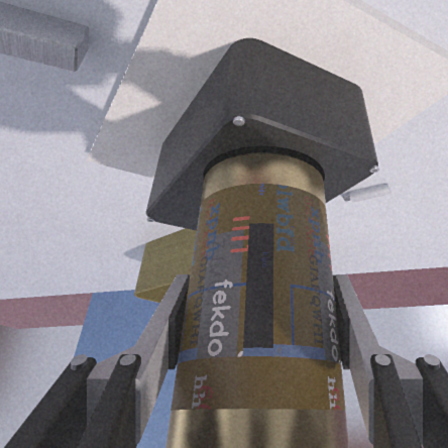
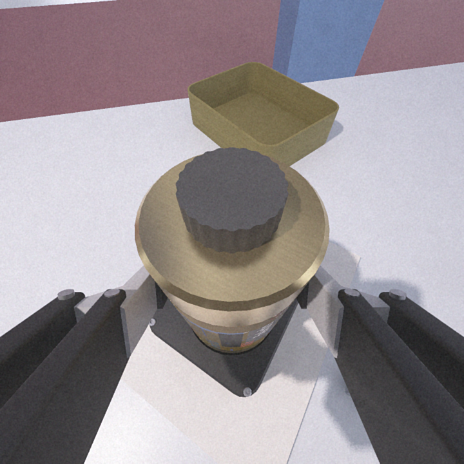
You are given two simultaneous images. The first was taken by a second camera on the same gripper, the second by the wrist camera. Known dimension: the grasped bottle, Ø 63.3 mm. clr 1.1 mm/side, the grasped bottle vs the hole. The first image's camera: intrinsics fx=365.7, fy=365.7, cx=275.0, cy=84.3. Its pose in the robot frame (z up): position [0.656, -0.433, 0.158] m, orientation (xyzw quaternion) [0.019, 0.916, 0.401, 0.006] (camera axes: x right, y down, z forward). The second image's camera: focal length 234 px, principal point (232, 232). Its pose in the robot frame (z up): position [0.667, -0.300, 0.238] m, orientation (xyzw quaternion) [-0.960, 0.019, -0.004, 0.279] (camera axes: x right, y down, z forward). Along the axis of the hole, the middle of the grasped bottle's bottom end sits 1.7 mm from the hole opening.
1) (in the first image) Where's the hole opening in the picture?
(264, 179)
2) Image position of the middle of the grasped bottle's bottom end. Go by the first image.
(263, 182)
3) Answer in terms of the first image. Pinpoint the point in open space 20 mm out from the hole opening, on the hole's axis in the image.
(263, 215)
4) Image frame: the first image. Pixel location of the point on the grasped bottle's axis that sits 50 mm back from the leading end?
(261, 285)
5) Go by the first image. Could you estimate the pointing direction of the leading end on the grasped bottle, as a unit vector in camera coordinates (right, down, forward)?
[0.00, -0.74, 0.68]
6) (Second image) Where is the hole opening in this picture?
(231, 306)
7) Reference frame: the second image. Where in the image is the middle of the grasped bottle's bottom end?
(231, 305)
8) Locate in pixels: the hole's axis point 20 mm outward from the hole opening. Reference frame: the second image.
(231, 298)
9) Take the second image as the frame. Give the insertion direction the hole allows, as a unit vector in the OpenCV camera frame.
[0.00, 0.54, 0.84]
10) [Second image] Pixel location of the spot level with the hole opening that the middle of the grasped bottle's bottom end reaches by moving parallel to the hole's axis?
(232, 305)
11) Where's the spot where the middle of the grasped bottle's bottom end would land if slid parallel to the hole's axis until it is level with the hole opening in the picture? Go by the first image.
(264, 179)
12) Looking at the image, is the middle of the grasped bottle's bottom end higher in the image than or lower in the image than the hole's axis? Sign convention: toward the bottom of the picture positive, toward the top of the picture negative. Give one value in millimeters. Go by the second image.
0.0
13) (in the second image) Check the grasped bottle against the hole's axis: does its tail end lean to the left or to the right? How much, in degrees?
0 degrees
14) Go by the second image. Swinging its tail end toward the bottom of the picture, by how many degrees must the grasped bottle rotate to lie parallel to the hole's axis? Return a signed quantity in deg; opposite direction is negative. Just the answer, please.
0
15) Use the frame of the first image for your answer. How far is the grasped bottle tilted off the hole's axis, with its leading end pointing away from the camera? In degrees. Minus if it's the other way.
0
